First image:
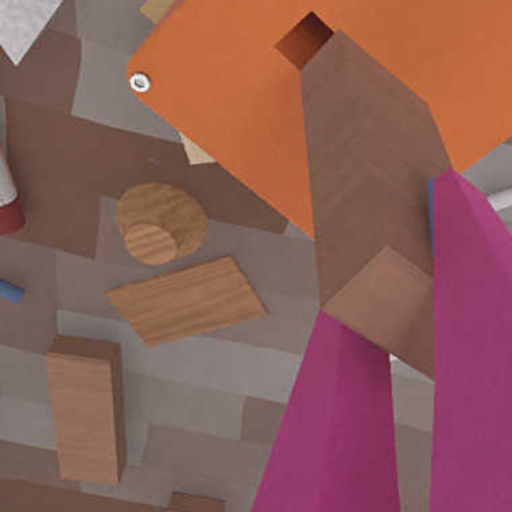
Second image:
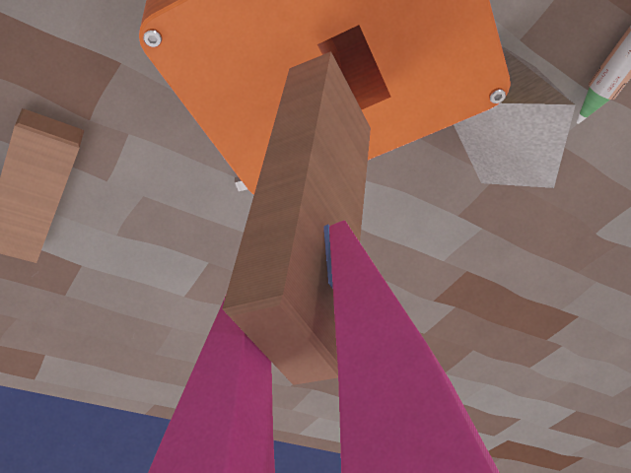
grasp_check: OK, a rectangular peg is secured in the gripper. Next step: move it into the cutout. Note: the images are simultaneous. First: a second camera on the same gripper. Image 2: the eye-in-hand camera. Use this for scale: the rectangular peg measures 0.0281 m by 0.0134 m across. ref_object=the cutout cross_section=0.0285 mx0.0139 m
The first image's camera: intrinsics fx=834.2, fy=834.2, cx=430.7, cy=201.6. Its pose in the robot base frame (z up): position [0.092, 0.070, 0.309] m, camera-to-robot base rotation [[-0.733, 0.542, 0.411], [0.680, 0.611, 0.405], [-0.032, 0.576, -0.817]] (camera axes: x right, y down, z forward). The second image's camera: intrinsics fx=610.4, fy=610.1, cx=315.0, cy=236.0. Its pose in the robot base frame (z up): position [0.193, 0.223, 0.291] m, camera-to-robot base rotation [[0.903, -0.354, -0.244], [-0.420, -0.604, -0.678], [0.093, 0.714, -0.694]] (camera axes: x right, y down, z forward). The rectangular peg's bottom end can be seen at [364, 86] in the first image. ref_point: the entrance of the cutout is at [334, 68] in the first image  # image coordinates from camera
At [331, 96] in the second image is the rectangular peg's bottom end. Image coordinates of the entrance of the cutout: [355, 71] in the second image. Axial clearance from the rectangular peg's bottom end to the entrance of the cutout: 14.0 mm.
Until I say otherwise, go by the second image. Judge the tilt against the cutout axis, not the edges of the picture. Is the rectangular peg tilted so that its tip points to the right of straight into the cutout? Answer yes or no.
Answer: yes
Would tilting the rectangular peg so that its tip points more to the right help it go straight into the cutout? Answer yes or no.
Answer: no
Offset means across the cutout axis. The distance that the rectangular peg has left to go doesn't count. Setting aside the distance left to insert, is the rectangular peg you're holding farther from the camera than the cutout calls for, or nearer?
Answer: Nearer
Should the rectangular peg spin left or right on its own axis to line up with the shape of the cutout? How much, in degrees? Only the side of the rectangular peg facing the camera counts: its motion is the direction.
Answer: right, 2 deg
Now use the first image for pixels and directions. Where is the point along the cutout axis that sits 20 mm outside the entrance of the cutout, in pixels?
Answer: [323, 107]
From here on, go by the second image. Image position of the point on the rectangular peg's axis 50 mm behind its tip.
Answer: [311, 211]
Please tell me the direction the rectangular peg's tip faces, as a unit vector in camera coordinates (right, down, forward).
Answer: [0.12, -0.72, 0.69]
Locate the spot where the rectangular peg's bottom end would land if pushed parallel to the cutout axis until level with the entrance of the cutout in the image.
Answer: [326, 72]
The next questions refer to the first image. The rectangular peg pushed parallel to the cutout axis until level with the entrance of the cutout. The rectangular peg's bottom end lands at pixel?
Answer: [370, 59]
